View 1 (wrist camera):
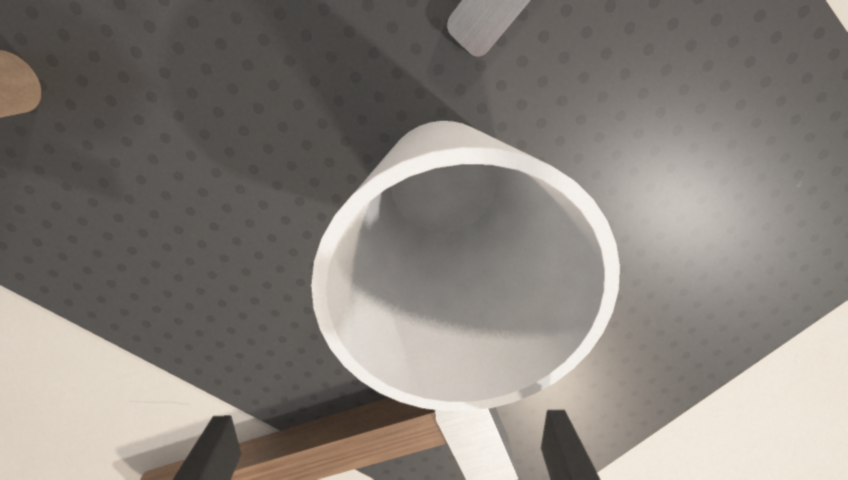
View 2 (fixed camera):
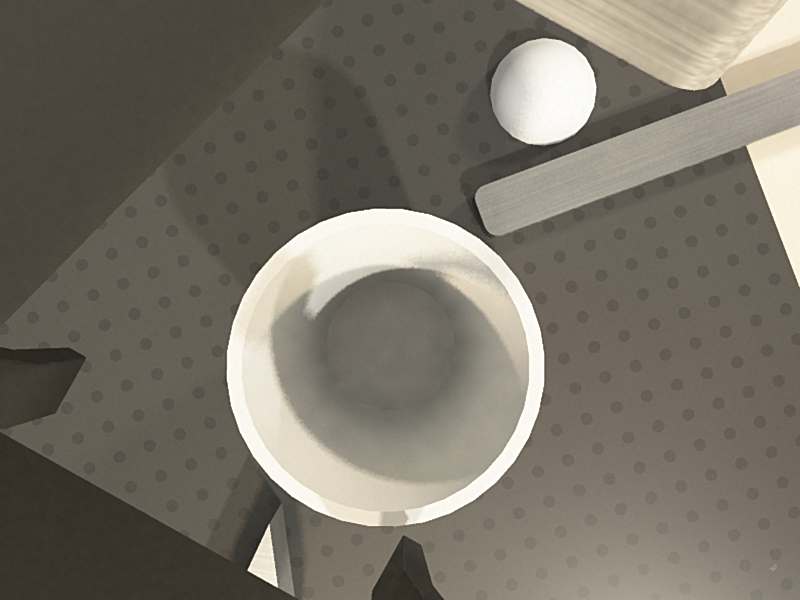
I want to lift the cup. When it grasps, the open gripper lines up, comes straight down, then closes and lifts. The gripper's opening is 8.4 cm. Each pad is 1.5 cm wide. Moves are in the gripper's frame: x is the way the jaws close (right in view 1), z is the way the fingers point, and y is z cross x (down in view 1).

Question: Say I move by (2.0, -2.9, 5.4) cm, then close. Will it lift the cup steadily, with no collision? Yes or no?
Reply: Yes

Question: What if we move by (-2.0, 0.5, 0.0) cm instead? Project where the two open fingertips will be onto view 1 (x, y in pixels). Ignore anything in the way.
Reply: (167, 450) and (469, 445)

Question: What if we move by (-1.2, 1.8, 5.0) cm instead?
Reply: (261, 362) and (474, 359)

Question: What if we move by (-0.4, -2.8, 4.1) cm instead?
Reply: (254, 273) and (508, 270)
